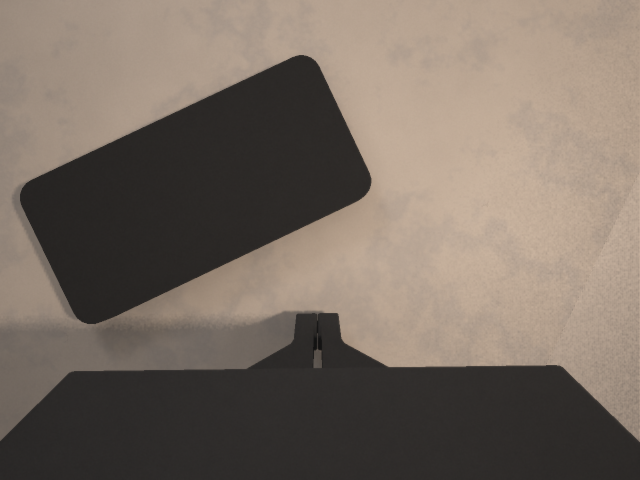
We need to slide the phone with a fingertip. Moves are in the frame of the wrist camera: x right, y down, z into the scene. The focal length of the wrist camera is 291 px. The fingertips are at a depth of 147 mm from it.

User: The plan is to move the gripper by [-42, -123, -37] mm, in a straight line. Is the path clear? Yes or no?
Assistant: Yes

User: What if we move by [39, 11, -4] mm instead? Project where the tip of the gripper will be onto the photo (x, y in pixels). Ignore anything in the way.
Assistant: [396, 344]
